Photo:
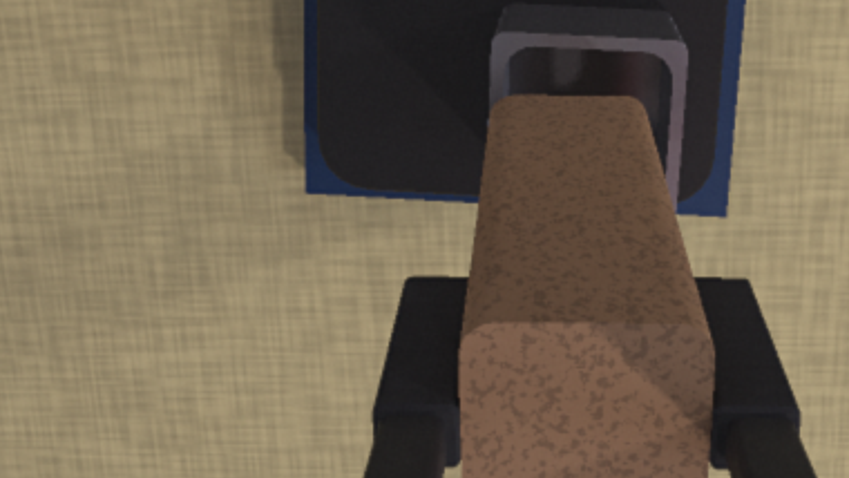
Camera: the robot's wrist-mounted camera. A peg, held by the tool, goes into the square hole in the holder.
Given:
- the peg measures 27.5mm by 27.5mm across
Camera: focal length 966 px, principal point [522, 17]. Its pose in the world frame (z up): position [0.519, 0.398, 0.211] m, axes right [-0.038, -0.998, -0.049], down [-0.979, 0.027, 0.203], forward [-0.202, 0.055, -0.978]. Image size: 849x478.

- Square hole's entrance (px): [584, 130]
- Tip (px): [567, 167]
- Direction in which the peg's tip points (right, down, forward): [0.02, -0.28, 0.96]
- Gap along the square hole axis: 3 mm
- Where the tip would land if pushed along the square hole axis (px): [567, 162]
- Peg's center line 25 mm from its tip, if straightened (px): [567, 226]
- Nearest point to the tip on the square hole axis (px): [585, 135]
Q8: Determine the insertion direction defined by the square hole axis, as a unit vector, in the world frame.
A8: [0.00, 0.00, -1.00]
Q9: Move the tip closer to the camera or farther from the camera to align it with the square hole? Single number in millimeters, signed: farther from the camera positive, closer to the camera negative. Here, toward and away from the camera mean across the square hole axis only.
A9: -6
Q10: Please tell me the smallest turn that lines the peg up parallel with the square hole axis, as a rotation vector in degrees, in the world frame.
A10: [-2, 4, 0]
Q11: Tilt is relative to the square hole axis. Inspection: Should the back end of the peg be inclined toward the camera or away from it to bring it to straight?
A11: The back end should be inclined 4° toward the camera.
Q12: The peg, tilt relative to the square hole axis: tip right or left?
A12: Left
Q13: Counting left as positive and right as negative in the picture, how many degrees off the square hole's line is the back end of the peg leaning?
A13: -2°
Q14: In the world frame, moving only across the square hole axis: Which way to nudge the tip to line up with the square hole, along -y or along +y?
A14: -y
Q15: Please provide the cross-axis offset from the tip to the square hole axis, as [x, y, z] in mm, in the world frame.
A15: [6.0, -3.3, 0.0]
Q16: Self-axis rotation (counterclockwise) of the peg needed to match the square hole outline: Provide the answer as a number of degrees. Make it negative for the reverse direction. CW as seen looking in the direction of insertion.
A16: -2
